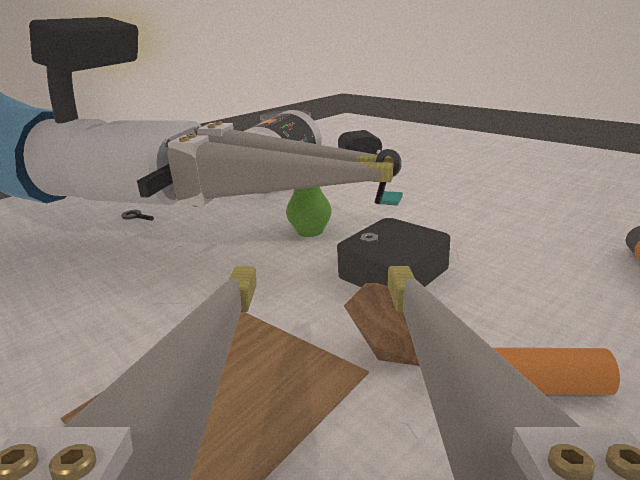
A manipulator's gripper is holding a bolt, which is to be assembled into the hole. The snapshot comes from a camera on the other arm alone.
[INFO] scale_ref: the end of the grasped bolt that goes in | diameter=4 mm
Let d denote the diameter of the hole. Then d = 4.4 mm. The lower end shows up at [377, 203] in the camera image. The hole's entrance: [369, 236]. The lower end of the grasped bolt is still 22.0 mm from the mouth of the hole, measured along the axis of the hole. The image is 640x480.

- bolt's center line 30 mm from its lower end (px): [391, 153]
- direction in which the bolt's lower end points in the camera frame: [-0.21, 0.89, 0.41]
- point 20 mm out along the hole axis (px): [368, 205]
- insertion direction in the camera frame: [0.06, 0.90, 0.42]
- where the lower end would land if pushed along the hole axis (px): [377, 237]
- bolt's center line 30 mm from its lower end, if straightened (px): [376, 152]

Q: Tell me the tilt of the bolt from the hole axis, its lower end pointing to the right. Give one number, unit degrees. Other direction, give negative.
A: -15

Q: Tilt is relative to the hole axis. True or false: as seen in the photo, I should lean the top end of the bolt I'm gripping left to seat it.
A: True
